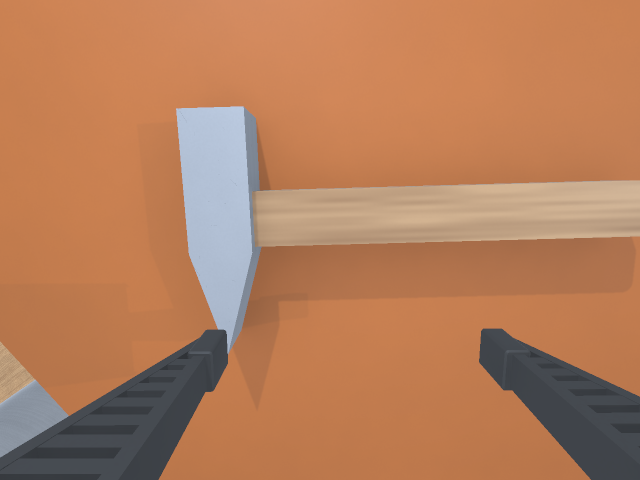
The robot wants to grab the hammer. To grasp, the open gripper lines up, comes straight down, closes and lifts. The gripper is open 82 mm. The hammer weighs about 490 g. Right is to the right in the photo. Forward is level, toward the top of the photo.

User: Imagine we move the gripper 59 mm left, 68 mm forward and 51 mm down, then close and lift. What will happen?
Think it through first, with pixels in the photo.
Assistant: Open fingertips: [116, 147] and [304, 145]
Their height above the table: 12 mm
Way in: clear.
The fingers overlap it by 14 mm from their tips.
Width at the pads: 26 mm
Once gripped, the pads press on it about 5° from head-on.
Weight: about 490 g
Center of mass: [247, 210], 30 mm horizontally from the middle of where it's gripped
The pads can hold that.
Answer: It's held firmly, and lifts cleanly.

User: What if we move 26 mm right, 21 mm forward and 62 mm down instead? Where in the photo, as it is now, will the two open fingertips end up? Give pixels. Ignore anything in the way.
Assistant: [313, 248] and [481, 247]

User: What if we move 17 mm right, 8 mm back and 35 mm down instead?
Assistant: [290, 327] and [482, 326]

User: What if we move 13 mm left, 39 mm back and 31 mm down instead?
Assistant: [219, 398] and [410, 397]
